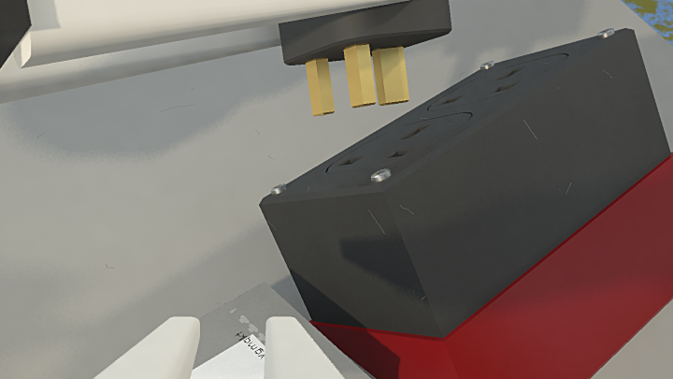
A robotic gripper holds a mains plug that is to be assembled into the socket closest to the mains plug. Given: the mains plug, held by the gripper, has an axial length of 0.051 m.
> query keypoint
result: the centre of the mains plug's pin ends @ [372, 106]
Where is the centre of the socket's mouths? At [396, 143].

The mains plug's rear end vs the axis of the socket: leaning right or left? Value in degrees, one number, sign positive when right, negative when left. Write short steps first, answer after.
Leading end at [372, 106]
20 mm back along its center line: [362, 34]
If it were straight, that would be at [344, 39]
The difference has a component of 18.7 px right
At about 3.7 px/mm, that's 18.7 / 3.7 = 5.1 mm
Its rear end leans asin(5.1 / 20) = 15° that way, so its leading end points left
So: 15
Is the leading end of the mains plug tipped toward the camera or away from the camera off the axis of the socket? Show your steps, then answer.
If it were straight, the mains plug would be seen about 82° from end-on
It's seen about 92° from end-on
Its rear end leans 92 - 82 = 10° away from the camera, so its leading end points toward the camera
So: toward
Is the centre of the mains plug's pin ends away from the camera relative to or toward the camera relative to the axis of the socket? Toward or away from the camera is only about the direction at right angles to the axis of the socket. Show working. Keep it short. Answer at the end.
Leading end at [372, 106], socket at [396, 143]
Gap along the axis ≈ 12.7 mm
Pushed straight in, it lands at [388, 148]
Its miss has a component of 1.8 px toward the camera
Scale that way ≈ 0.66 px/mm
Offset = 1.8 / 0.66 = 2.7 mm
So: toward
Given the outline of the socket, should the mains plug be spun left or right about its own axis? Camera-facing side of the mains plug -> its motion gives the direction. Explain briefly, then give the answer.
Across its leading end, its midline runs from [336, 111] to [405, 102]
Matched to the socket, that would run from [339, 111] to [402, 103]
So it's rolled about 7° left
So: right
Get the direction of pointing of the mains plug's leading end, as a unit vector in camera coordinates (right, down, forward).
[0.15, 0.98, 0.15]
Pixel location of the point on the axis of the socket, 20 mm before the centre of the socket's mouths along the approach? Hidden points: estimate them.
[370, 78]
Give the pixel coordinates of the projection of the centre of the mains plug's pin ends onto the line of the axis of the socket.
[380, 102]
